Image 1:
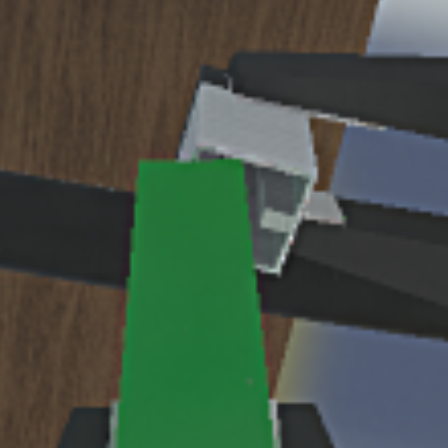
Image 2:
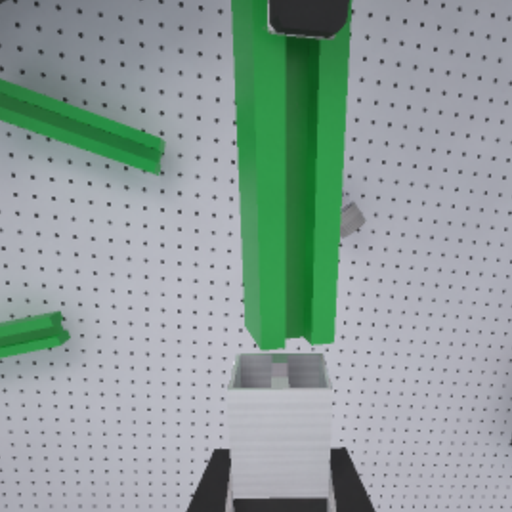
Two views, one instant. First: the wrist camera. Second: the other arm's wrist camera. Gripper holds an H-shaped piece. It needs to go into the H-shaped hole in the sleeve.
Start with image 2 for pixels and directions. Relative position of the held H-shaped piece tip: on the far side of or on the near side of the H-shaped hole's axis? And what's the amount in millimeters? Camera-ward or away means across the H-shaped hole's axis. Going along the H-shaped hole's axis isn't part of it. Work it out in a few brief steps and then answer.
Image 2: tip at (287, 334), H-shaped hole at (280, 369)
Image 1: tip at (191, 205), H-shaped hole at (239, 211)
Let g be the gap along the axis, d the offset away from image 2's camera, and s the offset to the right in image 2
s ≈ 2.1 mm
In image 2 it looks 10.3 mm out along the axis: 0.93 g + 0.38 d = 10.3
In image 1 it looks -10.0 mm across the axis (right is positive): -0.95 d + 0.32 s = -10.0
Solving: g = 6.5 mm, d = 11.2 mm
=> far side, 11.2 mm
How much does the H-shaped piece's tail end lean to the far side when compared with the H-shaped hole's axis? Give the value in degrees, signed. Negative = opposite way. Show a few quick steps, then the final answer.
If it were straight, the H-shaped piece would be seen about 72° from end-on
It's seen about 70° from end-on
Its tail end leans 72 - 70 = 2° to the near side, so its tip points to the far side
=> -2
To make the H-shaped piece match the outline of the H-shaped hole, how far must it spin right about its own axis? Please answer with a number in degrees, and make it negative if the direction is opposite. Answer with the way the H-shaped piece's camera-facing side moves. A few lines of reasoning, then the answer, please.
Across its tip, its midline runs from (252, 337) to (321, 331)
Matched to the H-shaped hole, that would run from (251, 334) to (323, 334)
So it's rolled about 16° right
=> -16
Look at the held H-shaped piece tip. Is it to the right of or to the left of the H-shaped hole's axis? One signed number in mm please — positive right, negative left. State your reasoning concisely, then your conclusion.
Tip at (287, 334), H-shaped hole at (280, 369)
Gap along the axis ≈ 6.5 mm
Pushed straight in, it lands at (287, 355)
Its miss has a component of 7.5 px right
Scale that way ≈ 3.52 px/mm
Offset = 7.5 / 3.52 = 2.1 mm
=> 2.1
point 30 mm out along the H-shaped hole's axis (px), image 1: (241, 290)
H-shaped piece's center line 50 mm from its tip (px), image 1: (193, 357)
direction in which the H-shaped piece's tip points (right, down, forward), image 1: [-0.02, -0.57, 0.82]
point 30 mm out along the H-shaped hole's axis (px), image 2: (279, 256)
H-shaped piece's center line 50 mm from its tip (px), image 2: (288, 137)
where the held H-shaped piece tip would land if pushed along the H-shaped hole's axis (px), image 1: (192, 190)
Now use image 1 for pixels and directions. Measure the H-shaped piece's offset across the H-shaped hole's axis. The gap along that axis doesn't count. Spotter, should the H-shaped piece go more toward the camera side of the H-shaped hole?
No
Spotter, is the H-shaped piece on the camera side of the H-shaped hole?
Yes
